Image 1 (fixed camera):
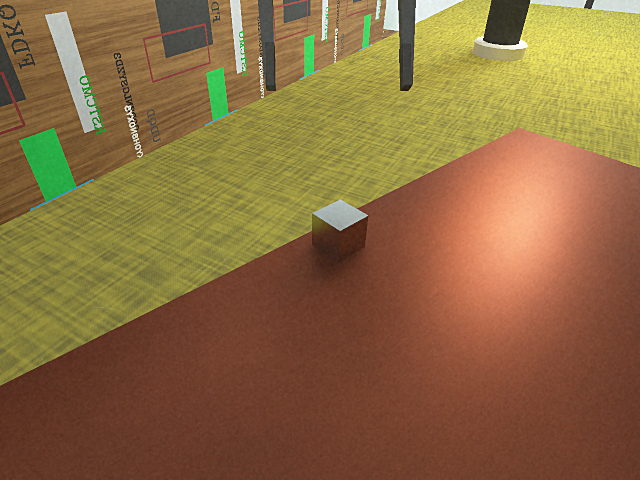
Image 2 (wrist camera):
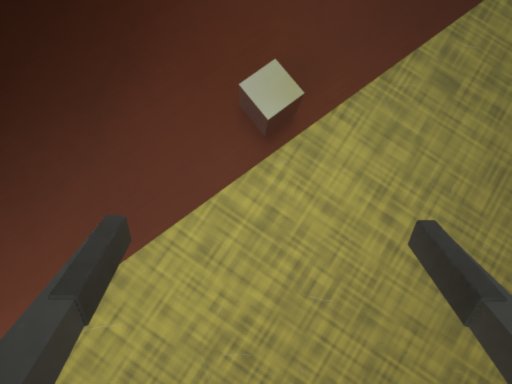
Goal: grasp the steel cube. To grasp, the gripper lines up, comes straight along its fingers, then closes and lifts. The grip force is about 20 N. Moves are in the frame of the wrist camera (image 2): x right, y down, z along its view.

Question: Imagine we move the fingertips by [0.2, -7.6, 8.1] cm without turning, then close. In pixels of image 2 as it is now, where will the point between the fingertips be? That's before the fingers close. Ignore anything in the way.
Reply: [268, 89]

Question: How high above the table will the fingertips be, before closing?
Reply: 1.8 cm

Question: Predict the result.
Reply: It's held firmly, and lifts cleanly.

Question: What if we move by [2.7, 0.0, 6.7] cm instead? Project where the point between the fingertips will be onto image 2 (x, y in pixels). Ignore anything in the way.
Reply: [314, 215]

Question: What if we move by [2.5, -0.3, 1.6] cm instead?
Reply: [333, 217]

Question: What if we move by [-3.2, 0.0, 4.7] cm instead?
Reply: [203, 218]

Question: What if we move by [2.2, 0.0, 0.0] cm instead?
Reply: [337, 230]

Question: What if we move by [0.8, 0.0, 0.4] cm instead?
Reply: [295, 229]

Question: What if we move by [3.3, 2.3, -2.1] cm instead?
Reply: [401, 324]
